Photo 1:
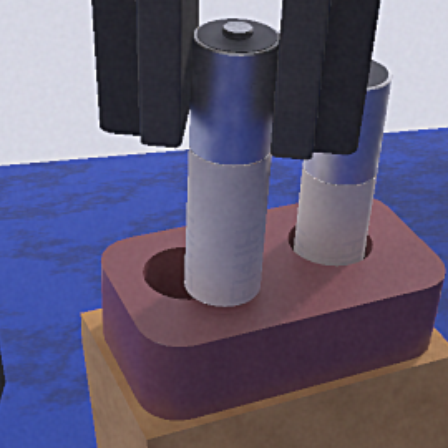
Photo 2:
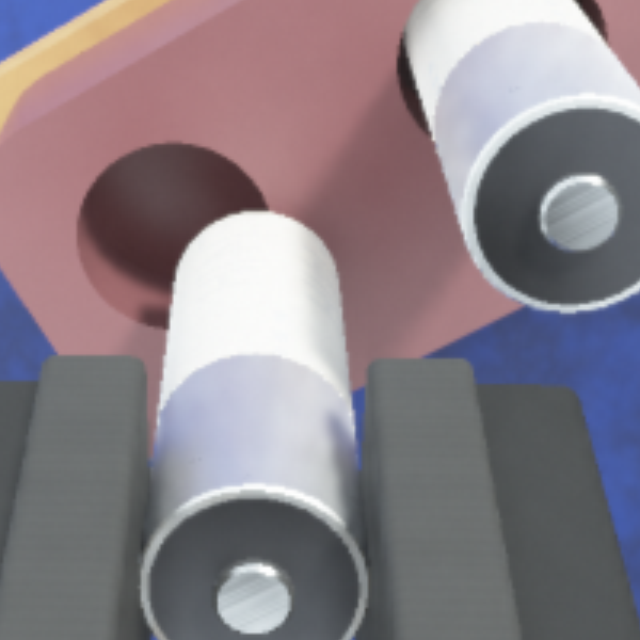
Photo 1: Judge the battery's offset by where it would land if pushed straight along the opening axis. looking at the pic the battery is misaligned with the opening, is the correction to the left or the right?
to the left
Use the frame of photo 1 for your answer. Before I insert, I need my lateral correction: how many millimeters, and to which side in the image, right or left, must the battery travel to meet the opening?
6.7 mm, left
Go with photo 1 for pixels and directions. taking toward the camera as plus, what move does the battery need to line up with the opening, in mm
-4.8 mm
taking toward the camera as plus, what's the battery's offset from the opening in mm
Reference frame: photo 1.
+4.8 mm
